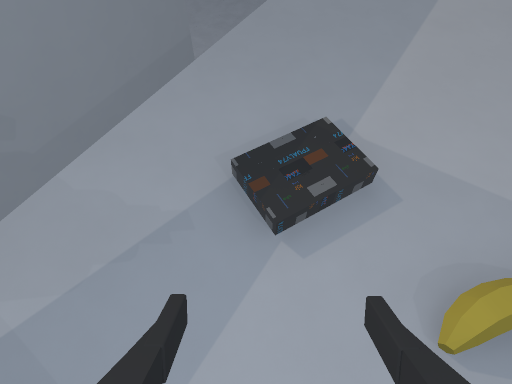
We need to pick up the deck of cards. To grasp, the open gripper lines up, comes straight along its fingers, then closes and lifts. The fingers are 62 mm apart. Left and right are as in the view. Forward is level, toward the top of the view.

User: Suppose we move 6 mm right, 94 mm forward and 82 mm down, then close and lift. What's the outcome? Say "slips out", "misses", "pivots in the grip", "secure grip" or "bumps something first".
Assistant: slips out

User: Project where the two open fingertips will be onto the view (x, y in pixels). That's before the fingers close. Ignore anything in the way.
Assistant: (230, 204) and (318, 205)

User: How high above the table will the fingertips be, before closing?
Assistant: 20 mm
